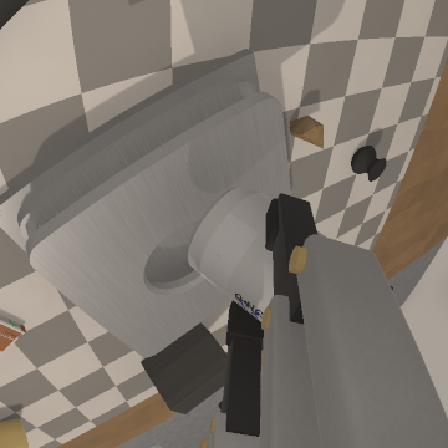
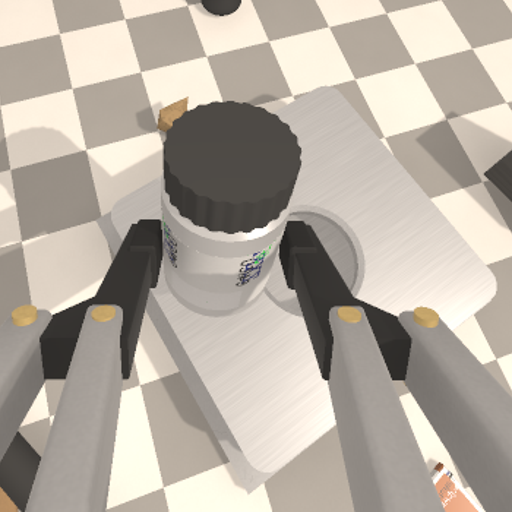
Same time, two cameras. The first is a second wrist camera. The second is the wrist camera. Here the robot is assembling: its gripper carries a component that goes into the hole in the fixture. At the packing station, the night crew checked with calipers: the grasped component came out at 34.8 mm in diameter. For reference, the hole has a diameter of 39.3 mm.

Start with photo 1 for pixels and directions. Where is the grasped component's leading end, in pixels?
[218, 224]
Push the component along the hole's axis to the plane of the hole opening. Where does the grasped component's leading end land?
[190, 193]
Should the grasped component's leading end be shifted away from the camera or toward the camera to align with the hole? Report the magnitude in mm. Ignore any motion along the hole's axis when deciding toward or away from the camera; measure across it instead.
Away, 32 mm
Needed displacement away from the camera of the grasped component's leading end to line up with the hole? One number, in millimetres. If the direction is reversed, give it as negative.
+32
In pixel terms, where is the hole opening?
[187, 260]
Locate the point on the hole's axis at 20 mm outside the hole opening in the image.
[211, 291]
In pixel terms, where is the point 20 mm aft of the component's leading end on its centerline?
[263, 257]
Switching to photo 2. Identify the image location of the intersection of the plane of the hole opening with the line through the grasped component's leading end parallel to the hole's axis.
[214, 278]
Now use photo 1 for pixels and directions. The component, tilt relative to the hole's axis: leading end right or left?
Left
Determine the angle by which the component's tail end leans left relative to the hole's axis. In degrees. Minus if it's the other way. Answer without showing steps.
-12
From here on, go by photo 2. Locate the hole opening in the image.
[308, 258]
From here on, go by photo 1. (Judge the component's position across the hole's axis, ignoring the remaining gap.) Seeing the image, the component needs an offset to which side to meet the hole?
The left
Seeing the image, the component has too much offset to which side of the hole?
The right
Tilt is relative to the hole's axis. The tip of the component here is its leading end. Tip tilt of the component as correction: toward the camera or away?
As correction, the tip should be tilted 13° away from the camera.
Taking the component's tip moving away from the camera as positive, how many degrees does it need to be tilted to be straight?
13°
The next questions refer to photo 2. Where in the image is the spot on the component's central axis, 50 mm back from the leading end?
[229, 174]
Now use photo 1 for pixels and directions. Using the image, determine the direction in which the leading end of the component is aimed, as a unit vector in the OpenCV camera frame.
[-0.79, -0.57, 0.24]
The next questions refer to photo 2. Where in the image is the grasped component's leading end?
[216, 269]
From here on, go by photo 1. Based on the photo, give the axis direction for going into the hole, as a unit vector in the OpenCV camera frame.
[-0.61, -0.63, 0.48]
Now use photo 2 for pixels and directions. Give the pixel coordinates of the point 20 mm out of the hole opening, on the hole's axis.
[321, 247]
